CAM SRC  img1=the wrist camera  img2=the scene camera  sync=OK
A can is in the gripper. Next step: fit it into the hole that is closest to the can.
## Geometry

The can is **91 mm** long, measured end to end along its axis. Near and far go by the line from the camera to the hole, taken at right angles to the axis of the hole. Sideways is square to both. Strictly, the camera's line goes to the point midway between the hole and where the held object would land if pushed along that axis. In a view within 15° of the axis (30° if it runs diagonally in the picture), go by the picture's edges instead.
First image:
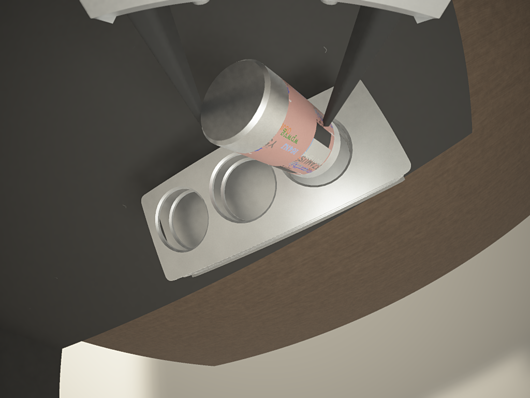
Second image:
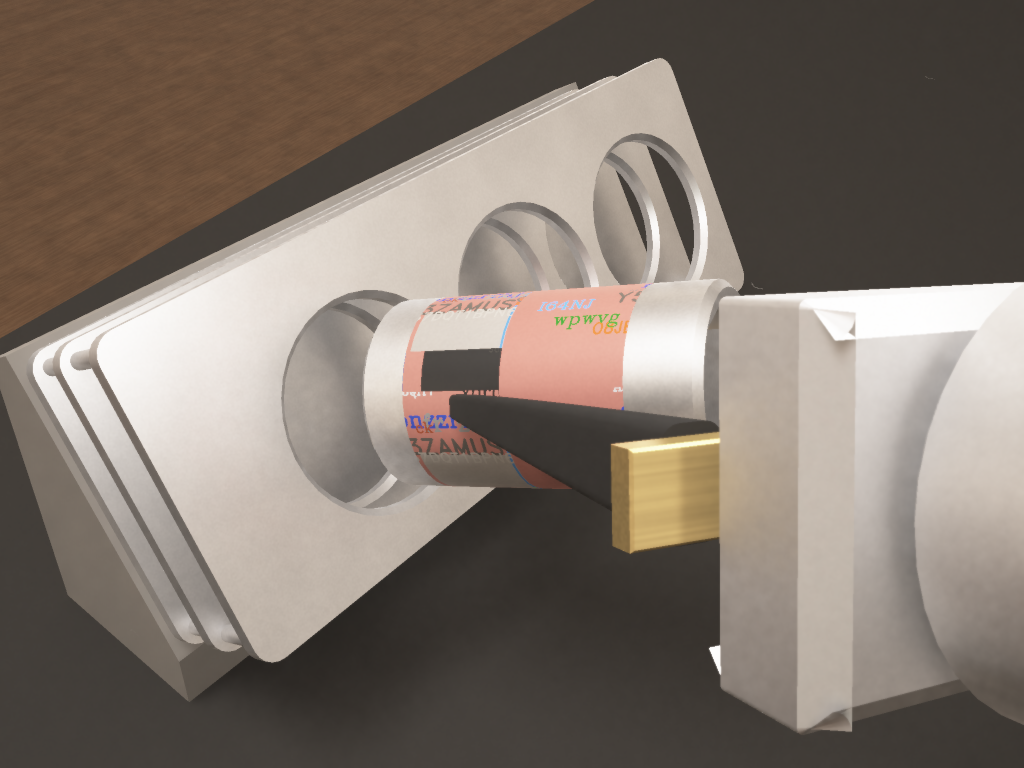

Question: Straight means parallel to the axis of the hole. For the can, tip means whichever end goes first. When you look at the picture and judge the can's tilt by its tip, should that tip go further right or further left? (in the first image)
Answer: The tip should go further left.
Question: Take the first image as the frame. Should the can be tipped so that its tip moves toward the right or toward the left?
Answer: Its tip should move toward the left.
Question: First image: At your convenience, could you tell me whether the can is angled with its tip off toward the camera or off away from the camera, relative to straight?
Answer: Toward
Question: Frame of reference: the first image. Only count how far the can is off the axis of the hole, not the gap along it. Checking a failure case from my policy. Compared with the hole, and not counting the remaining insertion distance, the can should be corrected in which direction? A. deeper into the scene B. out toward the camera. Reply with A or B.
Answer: A
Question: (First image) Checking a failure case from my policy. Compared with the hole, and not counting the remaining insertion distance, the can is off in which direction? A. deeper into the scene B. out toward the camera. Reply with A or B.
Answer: B
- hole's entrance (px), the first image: [313, 148]
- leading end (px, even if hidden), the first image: [311, 146]
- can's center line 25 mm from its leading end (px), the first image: [294, 136]
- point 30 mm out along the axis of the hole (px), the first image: [308, 138]
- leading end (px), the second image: [411, 392]
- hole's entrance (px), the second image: [380, 402]
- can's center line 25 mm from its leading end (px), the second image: [490, 390]
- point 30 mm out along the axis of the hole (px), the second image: [446, 396]
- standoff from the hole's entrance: 14.4 mm
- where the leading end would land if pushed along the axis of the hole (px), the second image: [381, 395]
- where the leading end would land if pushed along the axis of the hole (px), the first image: [313, 151]
